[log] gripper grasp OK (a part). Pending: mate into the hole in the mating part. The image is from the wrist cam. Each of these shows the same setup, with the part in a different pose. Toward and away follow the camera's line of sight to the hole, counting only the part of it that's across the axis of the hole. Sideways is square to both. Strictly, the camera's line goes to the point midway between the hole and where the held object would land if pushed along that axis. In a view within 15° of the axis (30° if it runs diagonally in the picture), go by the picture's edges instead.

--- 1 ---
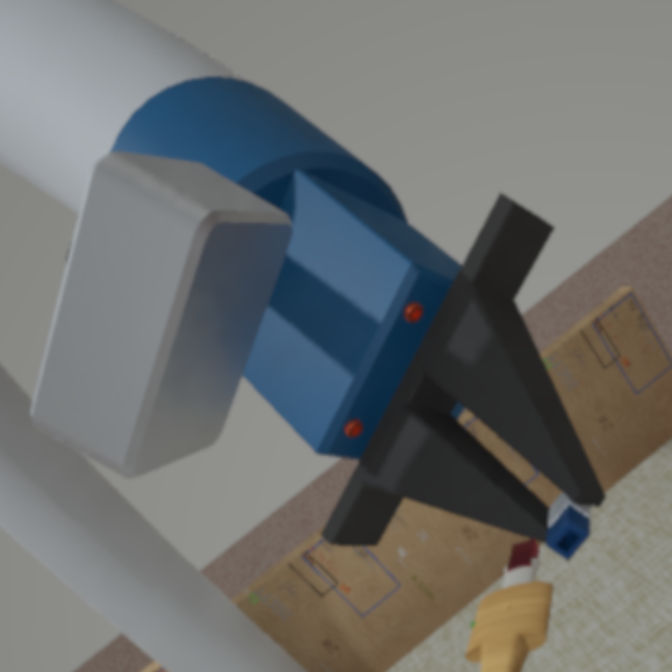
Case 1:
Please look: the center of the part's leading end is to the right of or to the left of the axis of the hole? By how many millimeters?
left, 8.8 mm
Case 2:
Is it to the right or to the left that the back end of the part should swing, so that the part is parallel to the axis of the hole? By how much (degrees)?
right, 1 degree
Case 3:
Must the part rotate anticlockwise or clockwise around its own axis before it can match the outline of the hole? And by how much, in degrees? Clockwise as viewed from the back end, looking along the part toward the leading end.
anticlockwise, 35 degrees
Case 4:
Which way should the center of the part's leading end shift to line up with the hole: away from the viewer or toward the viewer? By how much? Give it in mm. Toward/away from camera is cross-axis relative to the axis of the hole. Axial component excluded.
away, 5.3 mm
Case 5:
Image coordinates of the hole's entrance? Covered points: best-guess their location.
(568, 541)
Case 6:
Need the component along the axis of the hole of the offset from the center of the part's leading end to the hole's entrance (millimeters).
15.8 mm

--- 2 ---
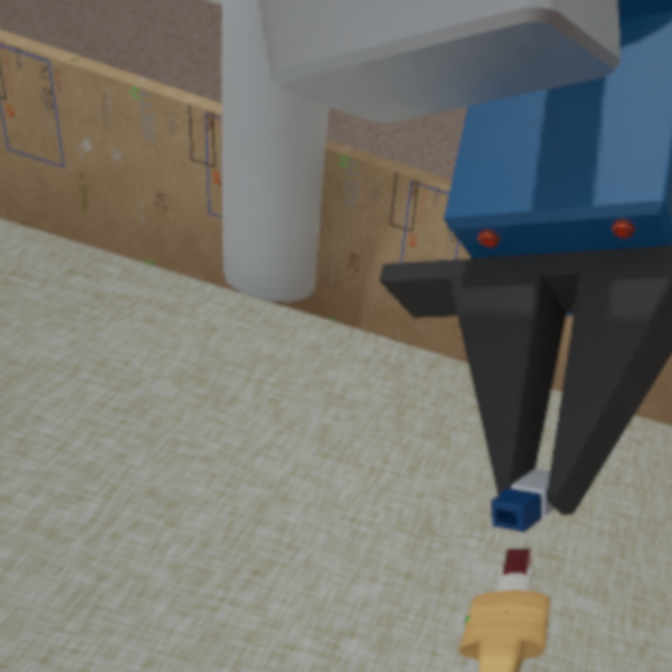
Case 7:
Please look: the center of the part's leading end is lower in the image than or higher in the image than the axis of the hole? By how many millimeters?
lower, 7.9 mm
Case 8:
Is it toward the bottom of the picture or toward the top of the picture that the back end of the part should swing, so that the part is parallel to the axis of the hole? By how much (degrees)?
up, 16 degrees
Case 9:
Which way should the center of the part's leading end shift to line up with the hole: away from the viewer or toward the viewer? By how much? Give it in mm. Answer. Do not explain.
away, 6.1 mm
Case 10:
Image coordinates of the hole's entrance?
(506, 517)
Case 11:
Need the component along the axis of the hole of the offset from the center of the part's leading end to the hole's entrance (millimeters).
12.4 mm
